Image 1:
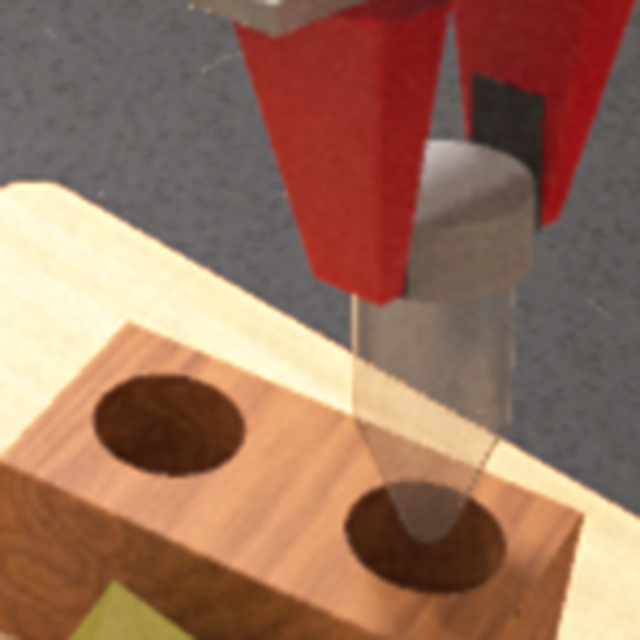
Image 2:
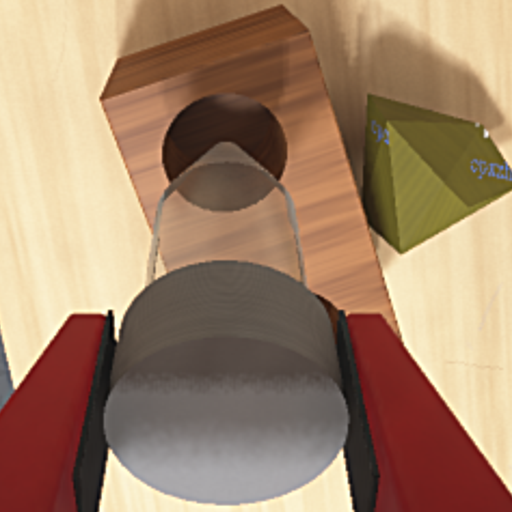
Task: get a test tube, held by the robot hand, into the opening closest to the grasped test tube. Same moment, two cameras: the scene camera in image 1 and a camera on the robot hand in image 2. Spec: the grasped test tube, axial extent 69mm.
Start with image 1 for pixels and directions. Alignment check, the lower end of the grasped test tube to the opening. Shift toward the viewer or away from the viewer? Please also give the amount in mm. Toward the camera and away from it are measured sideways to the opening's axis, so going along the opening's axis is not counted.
0 mm
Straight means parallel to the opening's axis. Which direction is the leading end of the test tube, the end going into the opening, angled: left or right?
right
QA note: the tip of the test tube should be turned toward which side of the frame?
Left
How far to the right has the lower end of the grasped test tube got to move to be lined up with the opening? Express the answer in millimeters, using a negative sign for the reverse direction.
0
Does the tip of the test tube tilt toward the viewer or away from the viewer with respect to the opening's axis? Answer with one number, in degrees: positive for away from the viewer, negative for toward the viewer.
-10
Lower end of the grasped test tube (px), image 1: (427, 530)
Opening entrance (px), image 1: (425, 536)
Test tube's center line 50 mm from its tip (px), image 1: (433, 282)
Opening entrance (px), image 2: (225, 153)
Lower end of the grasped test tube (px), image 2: (226, 154)
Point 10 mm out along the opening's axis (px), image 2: (227, 170)
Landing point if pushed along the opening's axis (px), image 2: (225, 152)
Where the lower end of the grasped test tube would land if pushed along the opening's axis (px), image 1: (426, 537)
